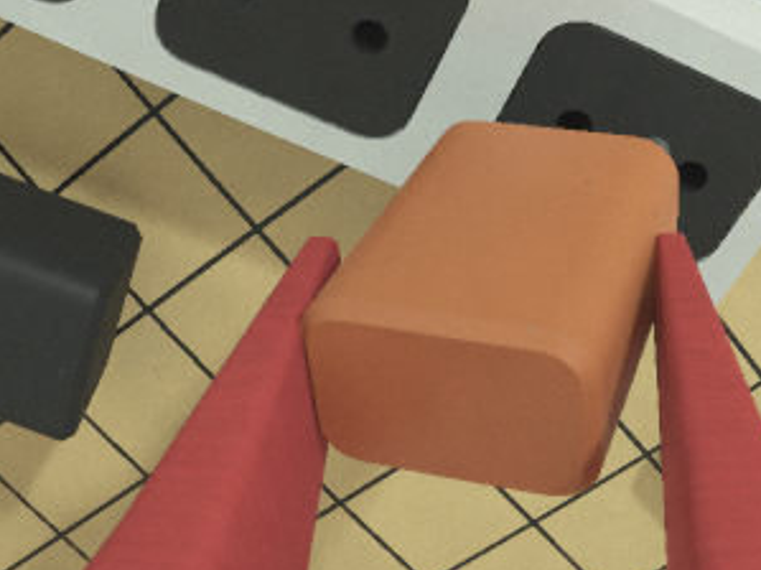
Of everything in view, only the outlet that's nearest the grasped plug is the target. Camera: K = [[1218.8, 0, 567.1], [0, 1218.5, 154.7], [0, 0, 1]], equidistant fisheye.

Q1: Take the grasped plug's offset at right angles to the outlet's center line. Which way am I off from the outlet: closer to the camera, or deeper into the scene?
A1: Closer to the camera.
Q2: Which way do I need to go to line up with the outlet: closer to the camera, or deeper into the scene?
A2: Deeper into the scene.
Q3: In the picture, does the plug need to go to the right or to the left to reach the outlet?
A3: It needs to go to the right.
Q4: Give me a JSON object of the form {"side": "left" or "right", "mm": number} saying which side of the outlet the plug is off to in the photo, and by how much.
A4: {"side": "left", "mm": 6}
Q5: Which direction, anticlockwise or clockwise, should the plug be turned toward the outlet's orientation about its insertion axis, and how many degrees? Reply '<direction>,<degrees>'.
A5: clockwise,28.1
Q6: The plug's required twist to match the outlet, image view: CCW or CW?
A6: CW
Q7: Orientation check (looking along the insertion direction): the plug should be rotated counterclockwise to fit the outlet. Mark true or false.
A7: False
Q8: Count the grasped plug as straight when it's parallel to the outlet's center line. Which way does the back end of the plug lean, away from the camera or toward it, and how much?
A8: Toward the camera, 6.4 degrees.
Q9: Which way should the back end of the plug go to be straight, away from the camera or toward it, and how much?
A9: Away from the camera, 6.4 degrees.
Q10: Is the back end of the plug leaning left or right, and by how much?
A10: Left, 13.3°
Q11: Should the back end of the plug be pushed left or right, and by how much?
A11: Right, 13.3°
